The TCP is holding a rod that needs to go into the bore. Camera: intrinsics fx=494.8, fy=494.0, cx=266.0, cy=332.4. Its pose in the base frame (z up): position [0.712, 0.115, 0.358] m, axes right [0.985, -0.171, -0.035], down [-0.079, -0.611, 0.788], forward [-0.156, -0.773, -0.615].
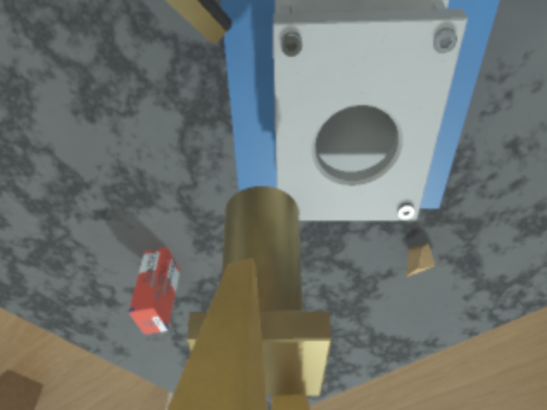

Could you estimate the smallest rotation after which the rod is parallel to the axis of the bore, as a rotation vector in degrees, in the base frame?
[-9, 0, 0]
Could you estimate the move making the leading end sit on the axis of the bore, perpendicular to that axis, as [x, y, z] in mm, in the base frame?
[34.4, 5.1, 0.0]
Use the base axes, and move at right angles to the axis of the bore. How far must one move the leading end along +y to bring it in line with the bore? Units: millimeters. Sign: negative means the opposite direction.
5.1
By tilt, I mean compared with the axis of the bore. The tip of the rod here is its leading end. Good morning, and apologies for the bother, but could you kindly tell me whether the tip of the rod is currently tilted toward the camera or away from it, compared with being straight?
Toward
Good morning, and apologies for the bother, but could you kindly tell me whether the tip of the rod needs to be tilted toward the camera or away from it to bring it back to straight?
Away
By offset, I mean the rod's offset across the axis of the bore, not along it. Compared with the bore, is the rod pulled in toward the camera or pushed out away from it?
Pushed out
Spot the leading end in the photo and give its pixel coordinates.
x=262, y=213
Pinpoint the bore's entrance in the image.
x=356, y=147
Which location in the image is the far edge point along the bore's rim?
x=354, y=182
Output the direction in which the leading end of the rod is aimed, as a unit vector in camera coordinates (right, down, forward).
[0.00, -0.87, 0.49]
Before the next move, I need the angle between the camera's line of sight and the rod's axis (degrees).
47
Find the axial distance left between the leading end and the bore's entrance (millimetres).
24.4
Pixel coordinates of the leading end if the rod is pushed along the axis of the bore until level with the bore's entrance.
x=264, y=172
